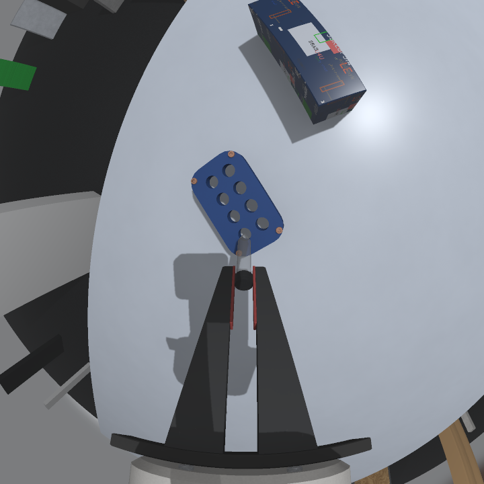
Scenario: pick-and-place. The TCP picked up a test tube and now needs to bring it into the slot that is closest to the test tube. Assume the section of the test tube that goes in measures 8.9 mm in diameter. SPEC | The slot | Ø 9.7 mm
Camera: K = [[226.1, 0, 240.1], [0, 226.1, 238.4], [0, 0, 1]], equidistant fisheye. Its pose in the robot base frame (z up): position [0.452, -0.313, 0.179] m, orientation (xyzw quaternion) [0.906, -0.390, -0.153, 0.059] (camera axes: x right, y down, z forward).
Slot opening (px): x=244, y=234
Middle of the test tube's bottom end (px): x=244, y=234
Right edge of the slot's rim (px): x=251, y=234
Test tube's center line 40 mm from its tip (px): x=243, y=276
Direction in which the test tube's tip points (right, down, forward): [0.02, -0.64, 0.76]
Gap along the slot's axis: 0.7 mm
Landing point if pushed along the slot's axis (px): x=244, y=234
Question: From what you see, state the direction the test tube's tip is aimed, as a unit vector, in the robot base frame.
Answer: [0.21, 0.44, -0.87]
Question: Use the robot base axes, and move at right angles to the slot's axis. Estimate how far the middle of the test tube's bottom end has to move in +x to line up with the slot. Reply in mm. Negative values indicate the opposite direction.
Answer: 0.1
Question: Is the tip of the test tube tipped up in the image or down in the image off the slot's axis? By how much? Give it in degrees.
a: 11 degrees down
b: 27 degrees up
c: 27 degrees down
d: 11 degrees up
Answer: b
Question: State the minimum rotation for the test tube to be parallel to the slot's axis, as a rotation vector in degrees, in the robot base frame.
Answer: [-26, 13, 0]
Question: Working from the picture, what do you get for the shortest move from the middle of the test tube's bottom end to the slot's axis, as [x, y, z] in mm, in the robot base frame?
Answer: [0.1, 0.0, 0.0]
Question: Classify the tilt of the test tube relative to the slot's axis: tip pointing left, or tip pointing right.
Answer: Left
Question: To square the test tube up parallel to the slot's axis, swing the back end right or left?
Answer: Left
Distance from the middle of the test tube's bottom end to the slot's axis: 0.1 mm
